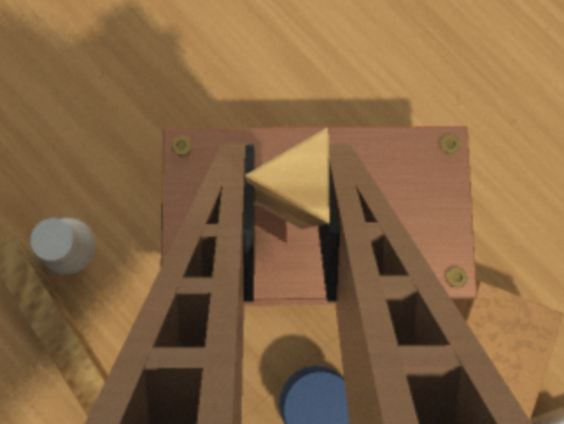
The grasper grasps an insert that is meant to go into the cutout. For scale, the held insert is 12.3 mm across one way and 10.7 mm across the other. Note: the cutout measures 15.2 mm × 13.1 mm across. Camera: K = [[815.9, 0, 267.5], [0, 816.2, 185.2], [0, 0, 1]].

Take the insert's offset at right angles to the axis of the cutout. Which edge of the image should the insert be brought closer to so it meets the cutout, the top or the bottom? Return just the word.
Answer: top
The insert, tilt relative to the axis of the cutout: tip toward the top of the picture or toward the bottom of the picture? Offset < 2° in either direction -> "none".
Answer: Up
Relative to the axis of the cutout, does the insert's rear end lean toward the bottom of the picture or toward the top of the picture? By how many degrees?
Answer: Down, 7°
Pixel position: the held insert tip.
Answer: [285, 203]
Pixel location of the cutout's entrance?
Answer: [269, 214]
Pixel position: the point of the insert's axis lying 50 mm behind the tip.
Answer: [291, 191]
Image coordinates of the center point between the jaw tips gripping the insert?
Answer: [285, 176]
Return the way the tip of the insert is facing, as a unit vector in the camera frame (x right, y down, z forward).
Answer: [0.00, 0.06, 1.00]
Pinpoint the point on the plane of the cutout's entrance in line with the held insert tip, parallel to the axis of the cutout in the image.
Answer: [282, 221]
